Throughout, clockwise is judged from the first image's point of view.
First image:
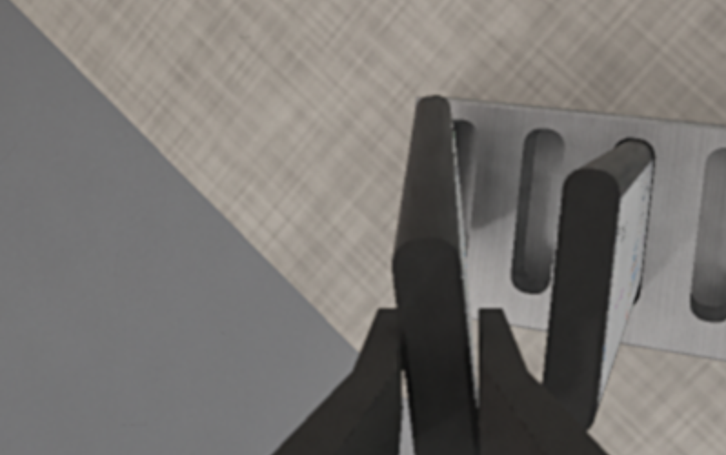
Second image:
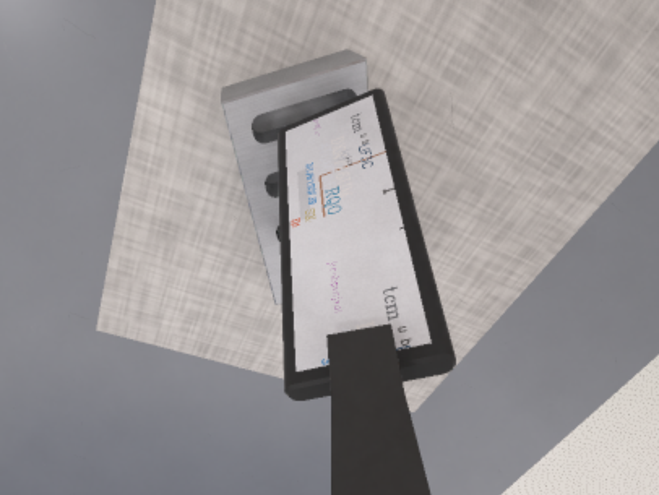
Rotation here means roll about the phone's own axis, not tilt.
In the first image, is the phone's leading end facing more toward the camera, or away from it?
Away

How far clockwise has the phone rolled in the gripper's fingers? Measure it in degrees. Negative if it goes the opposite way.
-6

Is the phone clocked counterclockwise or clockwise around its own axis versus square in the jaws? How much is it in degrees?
Counterclockwise, 6°
